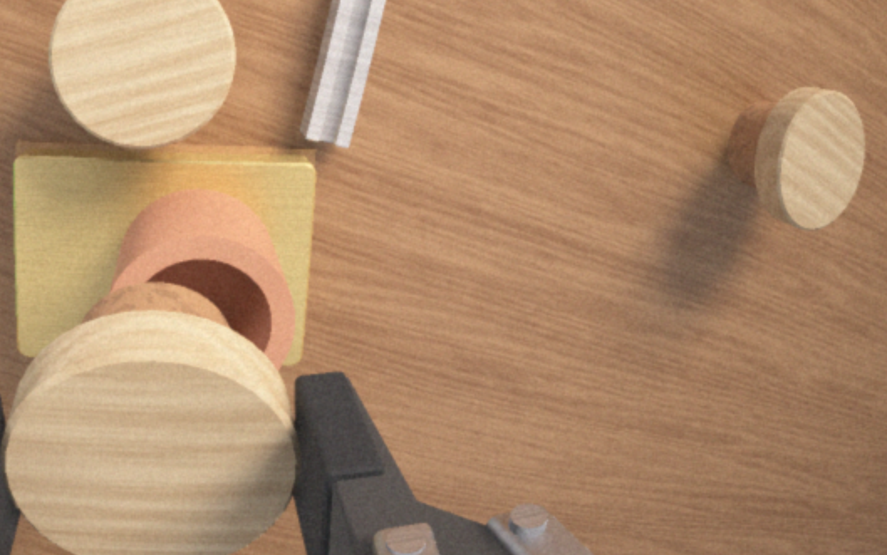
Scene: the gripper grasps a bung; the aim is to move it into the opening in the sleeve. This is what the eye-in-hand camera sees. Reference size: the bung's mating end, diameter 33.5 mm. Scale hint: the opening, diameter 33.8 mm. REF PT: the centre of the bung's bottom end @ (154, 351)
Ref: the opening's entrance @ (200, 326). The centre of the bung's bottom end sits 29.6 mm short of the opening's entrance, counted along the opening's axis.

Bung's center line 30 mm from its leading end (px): (151, 447)
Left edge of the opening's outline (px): (127, 325)
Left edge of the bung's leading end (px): (75, 350)
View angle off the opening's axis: 23.8 degrees
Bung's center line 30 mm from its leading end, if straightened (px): (147, 429)
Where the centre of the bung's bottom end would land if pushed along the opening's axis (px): (158, 296)
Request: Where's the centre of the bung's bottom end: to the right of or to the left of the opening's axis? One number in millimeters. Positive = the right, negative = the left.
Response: -9.7
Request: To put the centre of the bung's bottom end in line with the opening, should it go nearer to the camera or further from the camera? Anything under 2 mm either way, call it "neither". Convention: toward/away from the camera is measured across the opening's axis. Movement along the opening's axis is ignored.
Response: Further
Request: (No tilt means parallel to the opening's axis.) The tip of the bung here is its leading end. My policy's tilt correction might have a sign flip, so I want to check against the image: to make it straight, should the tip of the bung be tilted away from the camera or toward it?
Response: The tip should be tilted away from the camera.
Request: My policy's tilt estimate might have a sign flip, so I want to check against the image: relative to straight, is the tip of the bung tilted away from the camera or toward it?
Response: The tip is tilted toward the camera.
